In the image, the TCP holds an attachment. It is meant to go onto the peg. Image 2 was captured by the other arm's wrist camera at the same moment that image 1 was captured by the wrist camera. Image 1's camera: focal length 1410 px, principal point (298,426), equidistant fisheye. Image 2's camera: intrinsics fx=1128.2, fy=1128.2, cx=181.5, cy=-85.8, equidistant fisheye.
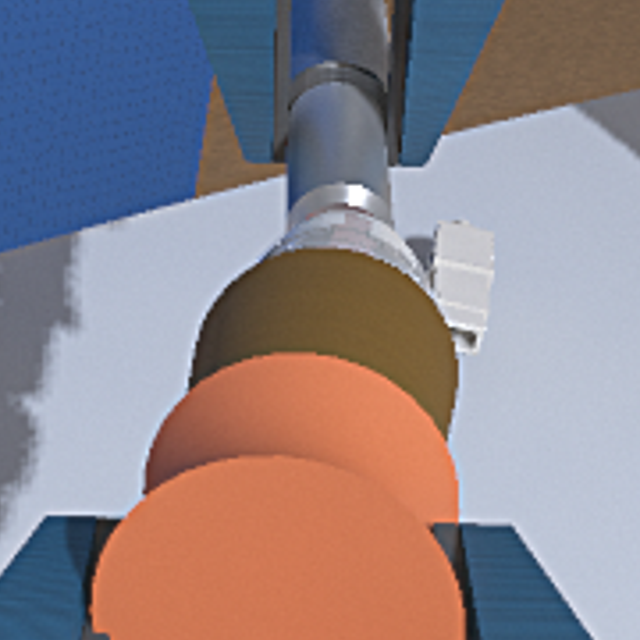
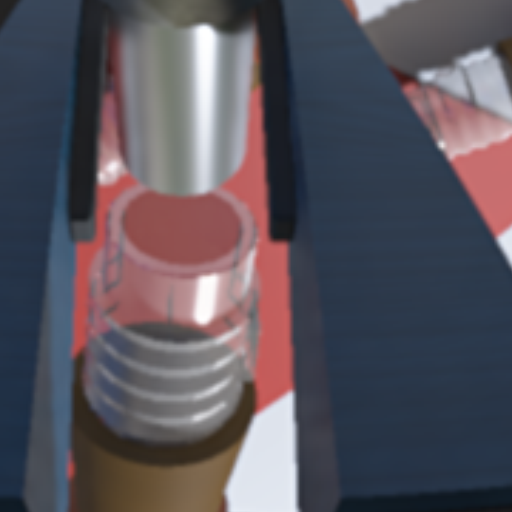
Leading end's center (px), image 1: (343,283)
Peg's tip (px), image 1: (340,237)
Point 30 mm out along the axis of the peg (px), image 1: (344,366)
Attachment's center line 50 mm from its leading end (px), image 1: (315,424)
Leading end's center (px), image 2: (182,223)
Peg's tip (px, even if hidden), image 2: (182,150)
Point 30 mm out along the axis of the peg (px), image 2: (182,262)
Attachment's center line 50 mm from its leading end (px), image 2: (154,444)
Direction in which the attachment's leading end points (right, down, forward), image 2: [0.09, -0.89, -0.44]
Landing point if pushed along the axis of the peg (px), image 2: (182,165)
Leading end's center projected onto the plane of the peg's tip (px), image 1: (341,224)
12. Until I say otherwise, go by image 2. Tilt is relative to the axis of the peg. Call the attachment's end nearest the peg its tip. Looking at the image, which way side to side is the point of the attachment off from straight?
Right
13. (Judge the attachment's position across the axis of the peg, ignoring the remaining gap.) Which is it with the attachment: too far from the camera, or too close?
Too close to the camera, 2 mm.
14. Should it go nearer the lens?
No
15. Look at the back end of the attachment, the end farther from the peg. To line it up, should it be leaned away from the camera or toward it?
Away
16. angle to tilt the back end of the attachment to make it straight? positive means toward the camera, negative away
-18°
